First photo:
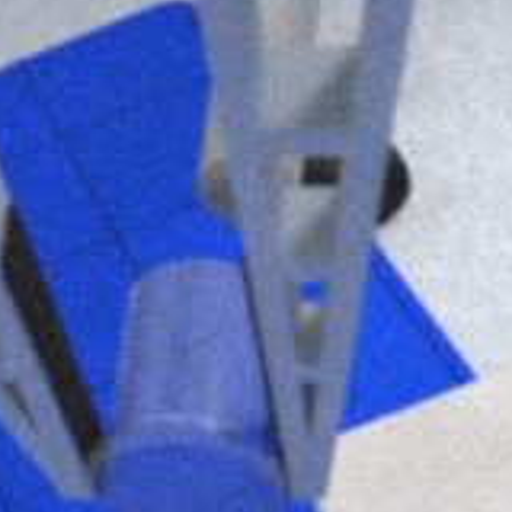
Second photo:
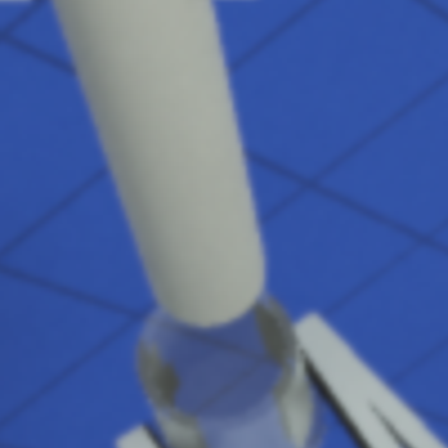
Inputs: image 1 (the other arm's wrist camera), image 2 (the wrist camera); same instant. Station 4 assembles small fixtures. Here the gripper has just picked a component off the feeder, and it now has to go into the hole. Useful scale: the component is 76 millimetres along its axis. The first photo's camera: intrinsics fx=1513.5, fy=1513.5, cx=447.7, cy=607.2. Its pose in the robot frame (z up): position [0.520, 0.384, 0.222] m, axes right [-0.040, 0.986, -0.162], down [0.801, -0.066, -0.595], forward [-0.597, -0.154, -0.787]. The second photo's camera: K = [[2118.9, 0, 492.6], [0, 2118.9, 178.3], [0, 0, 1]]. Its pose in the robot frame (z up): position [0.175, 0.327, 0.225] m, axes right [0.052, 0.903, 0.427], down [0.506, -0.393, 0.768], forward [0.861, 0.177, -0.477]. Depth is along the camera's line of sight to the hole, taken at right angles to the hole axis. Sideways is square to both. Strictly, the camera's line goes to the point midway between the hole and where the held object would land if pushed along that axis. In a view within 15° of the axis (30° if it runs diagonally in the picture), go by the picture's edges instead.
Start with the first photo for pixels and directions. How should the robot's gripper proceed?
Shift the component 2 mm left. Then slide it straight in.
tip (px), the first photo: (246, 202)
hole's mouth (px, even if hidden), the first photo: (211, 315)
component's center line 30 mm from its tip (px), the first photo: (269, 30)
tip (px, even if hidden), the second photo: (208, 276)
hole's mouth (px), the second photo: (217, 354)
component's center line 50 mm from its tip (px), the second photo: (150, 62)
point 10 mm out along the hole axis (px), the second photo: (206, 323)
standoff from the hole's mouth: 19 mm
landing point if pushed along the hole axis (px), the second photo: (228, 335)
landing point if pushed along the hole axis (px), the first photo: (232, 322)
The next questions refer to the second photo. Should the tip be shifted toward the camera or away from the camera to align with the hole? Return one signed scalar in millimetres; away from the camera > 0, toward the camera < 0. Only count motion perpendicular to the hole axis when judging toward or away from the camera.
-2
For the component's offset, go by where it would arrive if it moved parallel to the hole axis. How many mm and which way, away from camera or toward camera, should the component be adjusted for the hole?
2 mm toward the camera.
